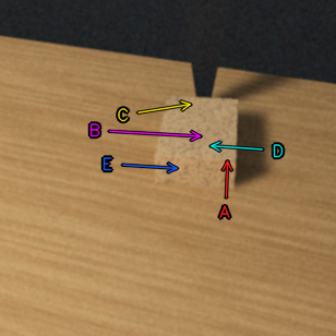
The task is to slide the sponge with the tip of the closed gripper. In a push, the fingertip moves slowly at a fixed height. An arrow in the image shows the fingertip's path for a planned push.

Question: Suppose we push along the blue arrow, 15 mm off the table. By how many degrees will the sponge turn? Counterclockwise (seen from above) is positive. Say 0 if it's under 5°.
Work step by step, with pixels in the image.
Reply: The push goes from (122, 164) to (176, 168).
In the image, it goes mostly right.
The center of mass is at (198, 139).
The push's line passes below the center of mass.
Pushing right, below the center of mass, turns it counterclockwise.
Answer: 18
